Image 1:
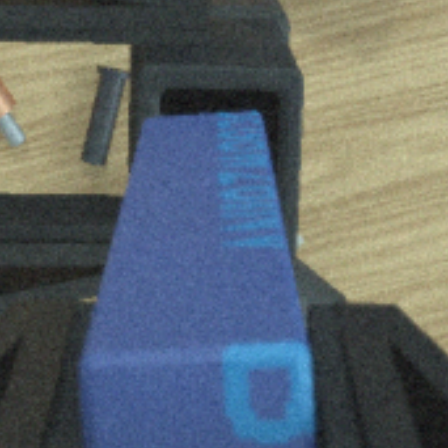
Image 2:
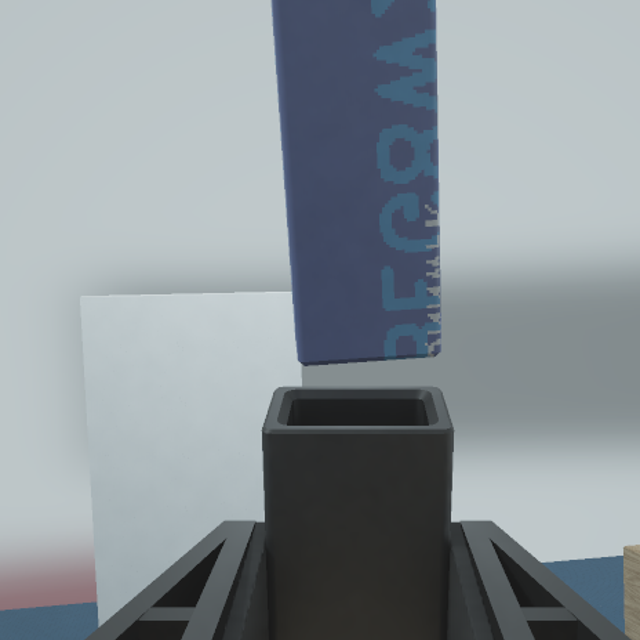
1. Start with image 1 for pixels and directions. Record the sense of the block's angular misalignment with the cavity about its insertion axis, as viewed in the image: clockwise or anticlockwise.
anticlockwise
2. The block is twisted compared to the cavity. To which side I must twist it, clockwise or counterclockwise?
Clockwise
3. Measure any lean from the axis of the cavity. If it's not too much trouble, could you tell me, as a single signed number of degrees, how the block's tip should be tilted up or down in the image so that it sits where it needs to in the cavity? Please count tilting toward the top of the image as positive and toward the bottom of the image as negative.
+3°
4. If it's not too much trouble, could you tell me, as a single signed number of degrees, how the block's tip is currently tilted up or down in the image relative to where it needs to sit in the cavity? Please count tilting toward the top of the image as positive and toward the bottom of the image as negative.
-3°
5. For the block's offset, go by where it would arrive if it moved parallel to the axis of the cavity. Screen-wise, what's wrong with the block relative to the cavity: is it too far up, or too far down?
It's too far down on the screen.
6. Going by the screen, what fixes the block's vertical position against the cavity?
Bring it higher
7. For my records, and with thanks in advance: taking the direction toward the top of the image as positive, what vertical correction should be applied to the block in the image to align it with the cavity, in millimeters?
+1 mm
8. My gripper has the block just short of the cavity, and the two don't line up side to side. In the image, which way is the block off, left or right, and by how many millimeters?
Left, 1 mm
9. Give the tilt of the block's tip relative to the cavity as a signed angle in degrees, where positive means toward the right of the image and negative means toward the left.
+2°
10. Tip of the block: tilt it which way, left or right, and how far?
2° to the left
